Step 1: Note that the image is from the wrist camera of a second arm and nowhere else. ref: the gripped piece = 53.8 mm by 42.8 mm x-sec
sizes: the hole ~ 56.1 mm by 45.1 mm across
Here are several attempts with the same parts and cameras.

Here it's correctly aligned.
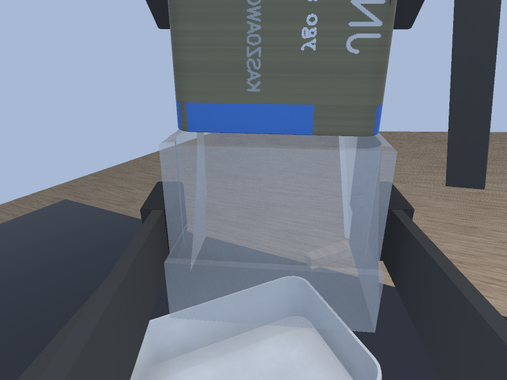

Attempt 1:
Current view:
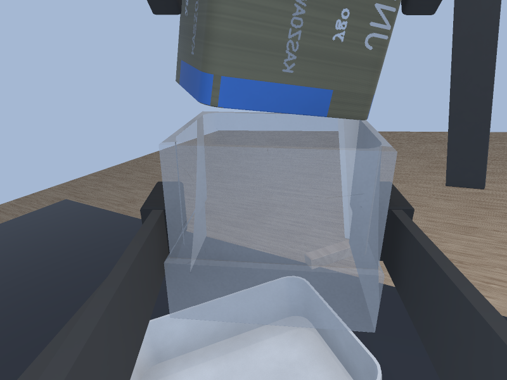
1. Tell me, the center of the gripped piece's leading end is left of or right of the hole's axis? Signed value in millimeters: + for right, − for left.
-3.5
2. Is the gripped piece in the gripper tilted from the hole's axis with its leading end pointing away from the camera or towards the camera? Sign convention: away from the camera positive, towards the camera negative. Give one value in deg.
0
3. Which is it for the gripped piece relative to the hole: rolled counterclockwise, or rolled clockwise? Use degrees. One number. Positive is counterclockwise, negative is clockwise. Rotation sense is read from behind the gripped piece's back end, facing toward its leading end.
27
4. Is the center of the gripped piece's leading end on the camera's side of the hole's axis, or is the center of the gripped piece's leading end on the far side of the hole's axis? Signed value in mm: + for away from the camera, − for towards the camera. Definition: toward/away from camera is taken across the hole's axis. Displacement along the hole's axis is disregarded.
6.9
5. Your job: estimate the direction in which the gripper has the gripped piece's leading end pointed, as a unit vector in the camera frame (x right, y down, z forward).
[-0.16, 0.91, 0.38]
